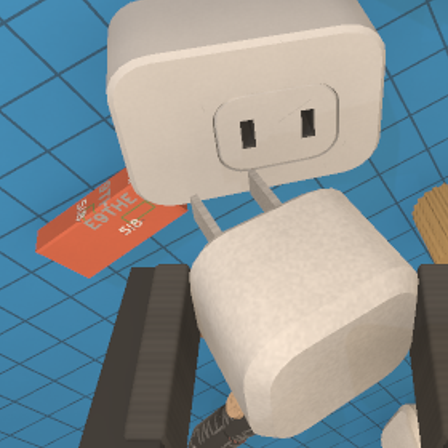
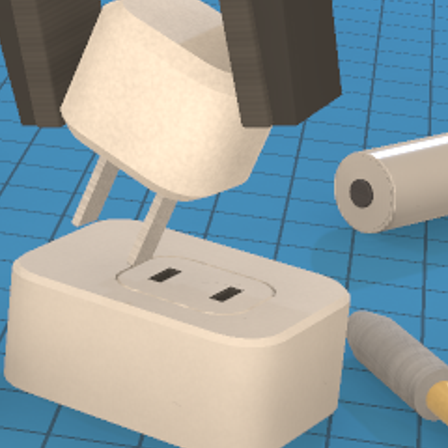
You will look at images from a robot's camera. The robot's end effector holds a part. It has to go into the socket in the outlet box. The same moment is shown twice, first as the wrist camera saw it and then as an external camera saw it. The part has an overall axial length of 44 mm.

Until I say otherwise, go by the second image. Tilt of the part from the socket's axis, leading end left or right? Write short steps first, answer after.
Leading end at [110, 242]
30 mm back along its center line: [173, 98]
If it were straight, that would be at [125, 79]
The difference has a component of 50.2 px right
At about 5.8 px/mm, that's 50.2 / 5.8 = 8.7 mm
Its back end leans asin(8.7 / 30) = 17° that way, so its leading end points left
Answer: Left
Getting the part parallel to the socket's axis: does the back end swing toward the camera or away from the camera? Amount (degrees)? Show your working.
If it were straight, the part would be seen about 70° from end-on
It's seen about 64° from end-on
Its back end leans 70 - 64 = 6° toward the camera, so its leading end points away from the camera
Answer: Away, 6°
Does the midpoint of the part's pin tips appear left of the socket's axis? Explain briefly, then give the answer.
Leading end at [110, 242], socket at [195, 284]
Gap along the axis ≈ 6.7 mm
Pushed straight in, it lands at [107, 277]
Its miss has a component of 88.3 px left
Scale that way ≈ 5.63 px/mm
Offset = 88.3 / 5.63 = 15.7 mm
Answer: Yes
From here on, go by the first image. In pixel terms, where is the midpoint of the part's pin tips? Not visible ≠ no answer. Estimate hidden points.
[223, 192]
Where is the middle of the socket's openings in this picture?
[278, 128]
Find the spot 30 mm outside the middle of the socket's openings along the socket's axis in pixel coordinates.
[315, 244]
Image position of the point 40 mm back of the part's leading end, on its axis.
[334, 347]
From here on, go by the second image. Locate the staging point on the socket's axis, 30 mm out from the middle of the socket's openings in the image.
[211, 124]
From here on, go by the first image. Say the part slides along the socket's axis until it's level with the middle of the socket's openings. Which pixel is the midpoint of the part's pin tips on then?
[219, 169]
